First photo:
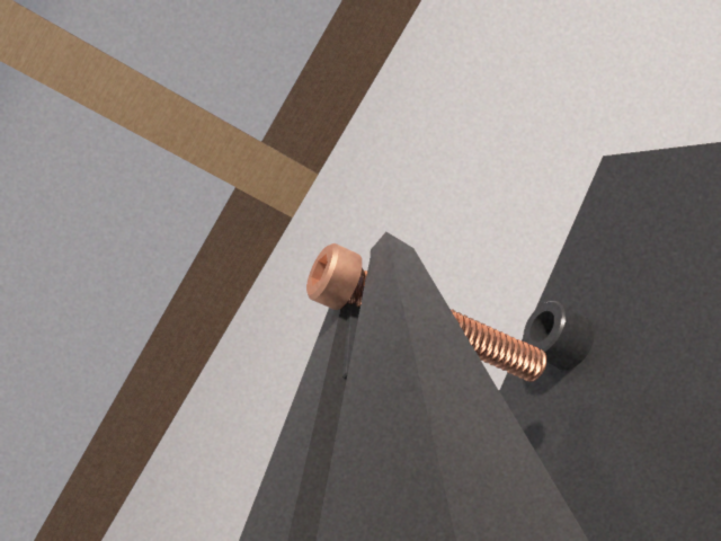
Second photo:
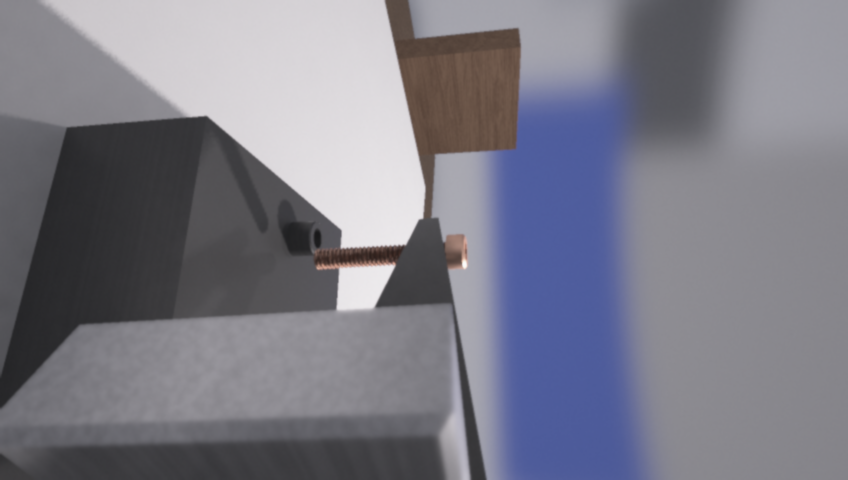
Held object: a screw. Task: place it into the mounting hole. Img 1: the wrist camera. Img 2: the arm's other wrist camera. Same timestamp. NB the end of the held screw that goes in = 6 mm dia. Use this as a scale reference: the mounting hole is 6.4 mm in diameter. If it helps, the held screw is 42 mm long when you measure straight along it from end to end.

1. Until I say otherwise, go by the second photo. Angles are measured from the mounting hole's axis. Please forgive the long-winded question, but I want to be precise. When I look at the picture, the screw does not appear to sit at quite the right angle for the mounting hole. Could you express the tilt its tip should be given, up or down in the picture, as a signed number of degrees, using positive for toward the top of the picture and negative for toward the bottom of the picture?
+2°
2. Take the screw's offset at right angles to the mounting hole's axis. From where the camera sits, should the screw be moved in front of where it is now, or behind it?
behind
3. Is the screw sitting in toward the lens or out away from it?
in
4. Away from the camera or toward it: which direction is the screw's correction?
Away from the camera.
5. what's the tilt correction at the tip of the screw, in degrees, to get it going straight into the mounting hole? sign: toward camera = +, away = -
+3°
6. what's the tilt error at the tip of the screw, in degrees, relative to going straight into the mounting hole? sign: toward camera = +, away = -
-3°
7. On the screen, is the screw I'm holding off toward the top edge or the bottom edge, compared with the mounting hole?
bottom
